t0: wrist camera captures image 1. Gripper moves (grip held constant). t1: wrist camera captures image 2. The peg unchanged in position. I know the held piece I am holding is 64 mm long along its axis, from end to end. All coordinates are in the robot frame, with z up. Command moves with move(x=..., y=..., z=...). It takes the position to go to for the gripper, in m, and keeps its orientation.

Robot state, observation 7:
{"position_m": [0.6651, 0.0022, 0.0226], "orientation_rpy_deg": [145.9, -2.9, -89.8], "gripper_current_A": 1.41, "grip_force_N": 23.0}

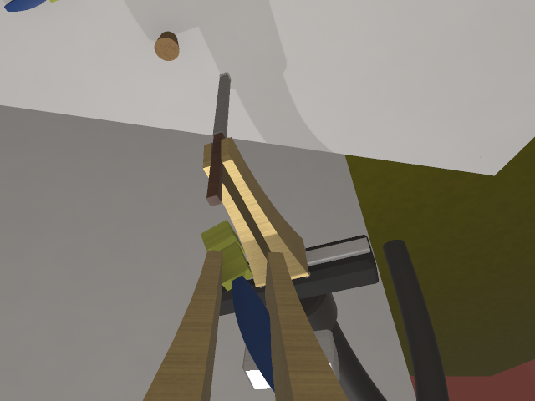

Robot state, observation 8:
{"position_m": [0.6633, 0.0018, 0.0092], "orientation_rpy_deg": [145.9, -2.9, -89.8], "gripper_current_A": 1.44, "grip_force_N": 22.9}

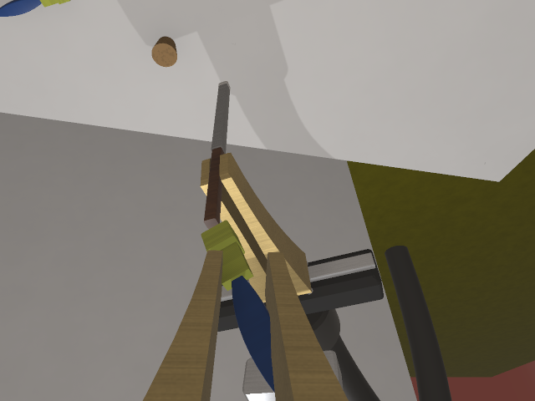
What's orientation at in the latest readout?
[145.9, -2.9, -89.8]

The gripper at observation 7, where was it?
[0.6651, 0.0022, 0.0226]

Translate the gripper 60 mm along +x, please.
move(x=0.7233, y=0.0018, z=0.0092)
